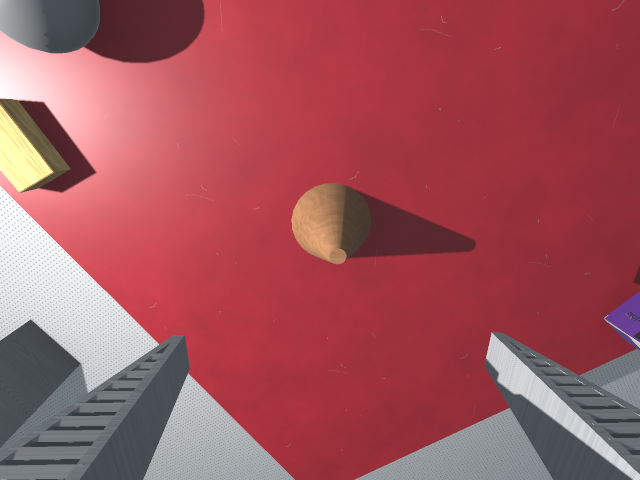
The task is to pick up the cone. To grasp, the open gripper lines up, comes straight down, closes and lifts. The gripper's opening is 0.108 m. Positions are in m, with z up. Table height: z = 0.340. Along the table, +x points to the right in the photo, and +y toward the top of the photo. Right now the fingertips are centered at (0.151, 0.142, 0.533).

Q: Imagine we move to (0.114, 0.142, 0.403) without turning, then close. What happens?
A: A finger hits the cone on the way in.

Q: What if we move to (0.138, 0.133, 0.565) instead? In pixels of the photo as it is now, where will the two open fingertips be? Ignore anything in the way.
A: (102, 459) and (495, 452)

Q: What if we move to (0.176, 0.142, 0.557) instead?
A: (244, 405) and (611, 401)

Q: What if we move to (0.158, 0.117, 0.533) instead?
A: (215, 405) and (495, 401)

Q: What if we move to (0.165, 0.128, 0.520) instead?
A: (238, 359) and (499, 356)
